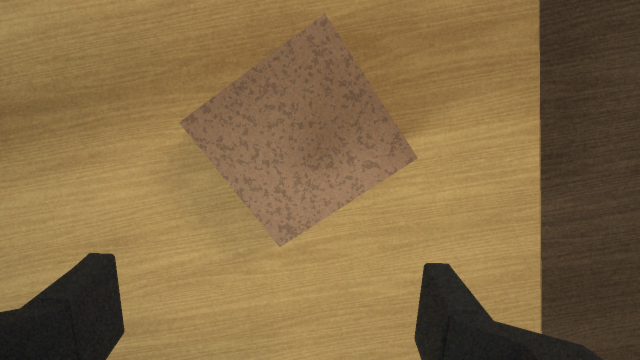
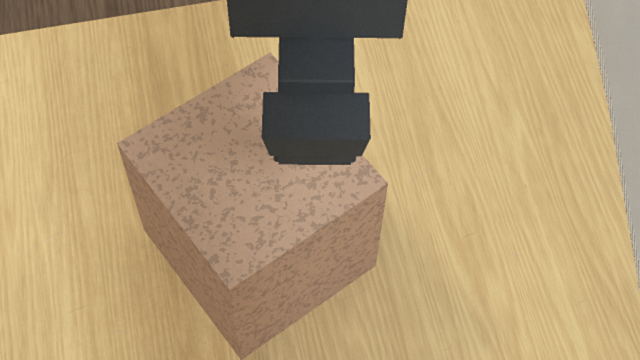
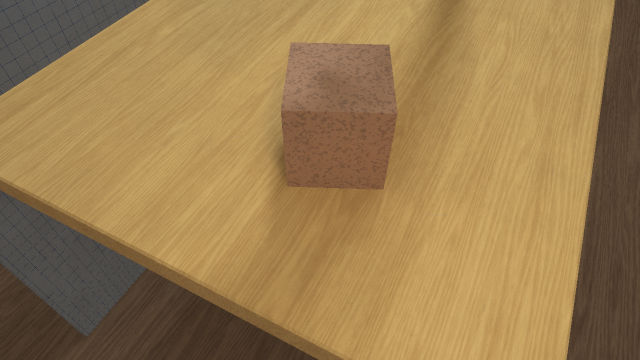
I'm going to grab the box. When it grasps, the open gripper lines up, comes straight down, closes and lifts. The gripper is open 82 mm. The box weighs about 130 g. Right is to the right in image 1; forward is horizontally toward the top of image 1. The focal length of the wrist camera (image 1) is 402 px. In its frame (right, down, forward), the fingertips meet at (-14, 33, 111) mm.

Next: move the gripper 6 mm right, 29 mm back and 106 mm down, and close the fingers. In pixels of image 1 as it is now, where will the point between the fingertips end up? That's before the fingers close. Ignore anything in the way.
(304, 231)

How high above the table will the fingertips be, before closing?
64 mm

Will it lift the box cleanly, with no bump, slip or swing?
No.

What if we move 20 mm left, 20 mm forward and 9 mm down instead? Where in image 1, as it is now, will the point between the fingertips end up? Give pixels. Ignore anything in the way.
(199, 218)

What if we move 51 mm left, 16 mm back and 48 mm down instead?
(157, 263)

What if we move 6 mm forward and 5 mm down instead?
(271, 269)

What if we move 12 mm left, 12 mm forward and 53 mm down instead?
(253, 194)

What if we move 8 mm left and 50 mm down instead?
(264, 224)

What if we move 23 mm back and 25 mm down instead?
(280, 312)
